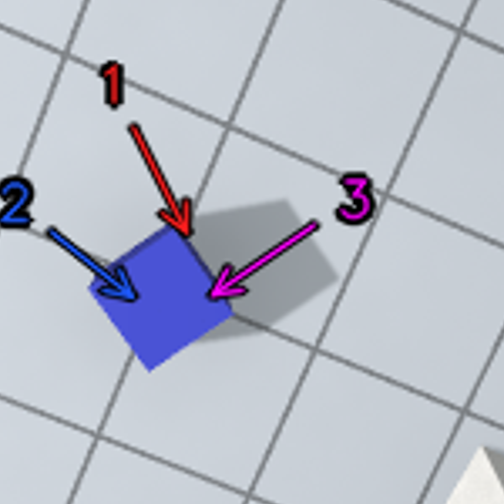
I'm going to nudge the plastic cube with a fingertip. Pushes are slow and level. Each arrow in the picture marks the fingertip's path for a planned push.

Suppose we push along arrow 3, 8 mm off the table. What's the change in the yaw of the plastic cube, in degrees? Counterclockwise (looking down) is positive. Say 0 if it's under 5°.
-28
